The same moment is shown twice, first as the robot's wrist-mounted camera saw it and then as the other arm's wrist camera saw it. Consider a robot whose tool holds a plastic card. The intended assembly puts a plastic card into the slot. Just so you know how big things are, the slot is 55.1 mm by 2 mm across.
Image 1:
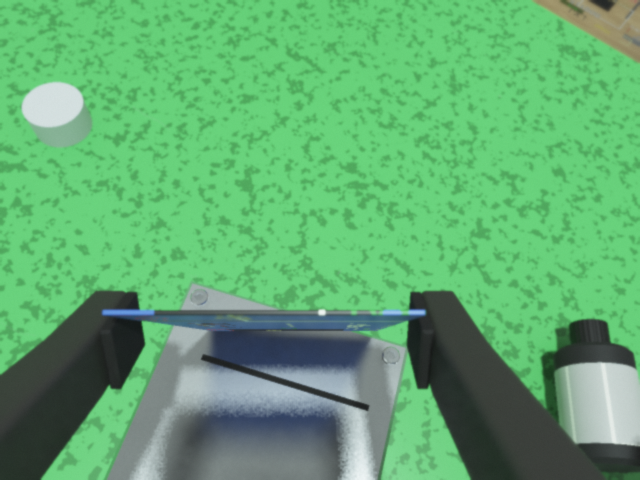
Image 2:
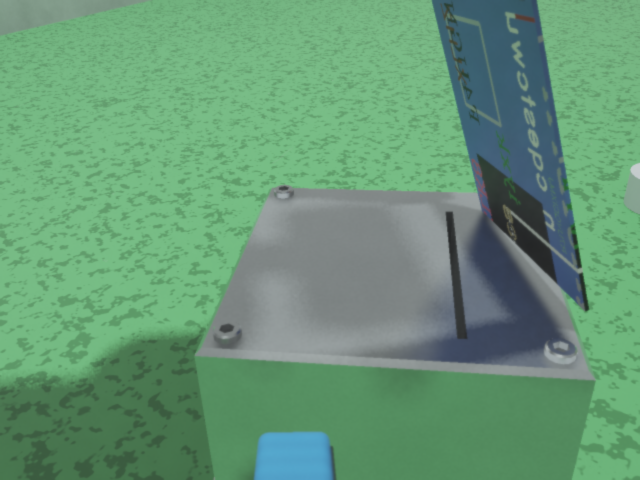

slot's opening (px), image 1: [284, 382]
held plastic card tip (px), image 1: [294, 329]
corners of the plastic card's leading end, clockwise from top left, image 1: [215, 328], [372, 328], [372, 330], [215, 330]
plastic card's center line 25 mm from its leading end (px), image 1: [288, 326]
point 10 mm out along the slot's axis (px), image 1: [285, 374]
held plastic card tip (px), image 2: [527, 253]
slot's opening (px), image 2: [454, 265]
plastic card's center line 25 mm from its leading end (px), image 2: [506, 156]
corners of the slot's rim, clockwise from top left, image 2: [445, 211], [453, 212], [467, 338], [456, 337]
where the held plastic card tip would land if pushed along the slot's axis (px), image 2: [525, 263]
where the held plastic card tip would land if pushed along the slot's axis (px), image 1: [293, 332]

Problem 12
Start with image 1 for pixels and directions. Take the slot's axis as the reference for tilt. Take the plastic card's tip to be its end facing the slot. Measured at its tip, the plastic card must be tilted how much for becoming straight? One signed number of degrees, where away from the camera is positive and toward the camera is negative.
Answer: -17°

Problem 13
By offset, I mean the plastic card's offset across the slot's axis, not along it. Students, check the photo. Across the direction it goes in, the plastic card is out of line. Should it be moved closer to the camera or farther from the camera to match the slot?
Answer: Closer

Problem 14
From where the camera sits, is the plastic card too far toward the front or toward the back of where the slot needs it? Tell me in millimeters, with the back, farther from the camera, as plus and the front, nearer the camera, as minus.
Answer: +16.6 mm

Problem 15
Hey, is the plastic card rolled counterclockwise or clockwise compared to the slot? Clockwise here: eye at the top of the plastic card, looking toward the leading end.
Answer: counterclockwise

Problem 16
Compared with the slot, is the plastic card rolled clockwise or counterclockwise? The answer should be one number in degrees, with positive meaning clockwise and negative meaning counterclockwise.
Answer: -17

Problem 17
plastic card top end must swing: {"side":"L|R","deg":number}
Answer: {"side":"R","deg":4}

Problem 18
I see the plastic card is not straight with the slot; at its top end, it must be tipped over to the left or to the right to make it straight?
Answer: It must be tipped to the right.
